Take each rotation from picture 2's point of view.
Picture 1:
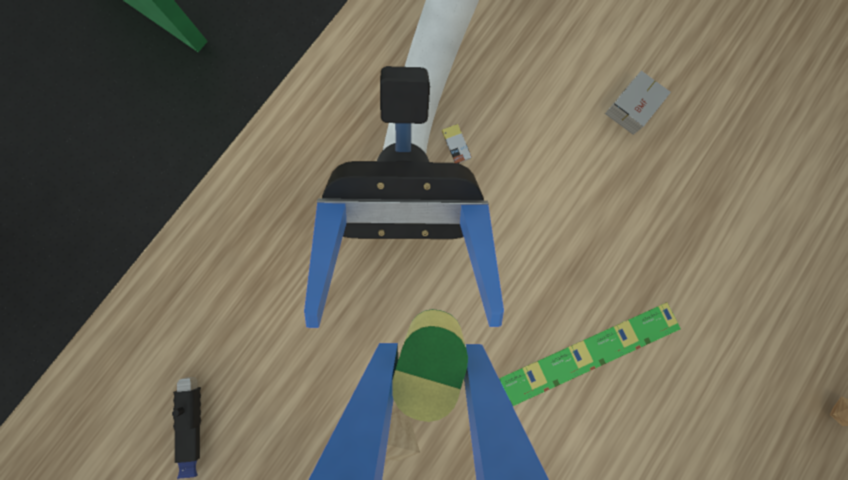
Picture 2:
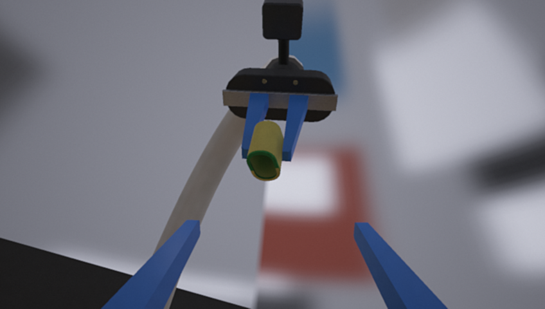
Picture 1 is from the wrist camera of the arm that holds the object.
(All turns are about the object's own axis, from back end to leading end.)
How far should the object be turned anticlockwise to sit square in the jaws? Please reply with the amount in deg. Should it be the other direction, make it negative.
-15
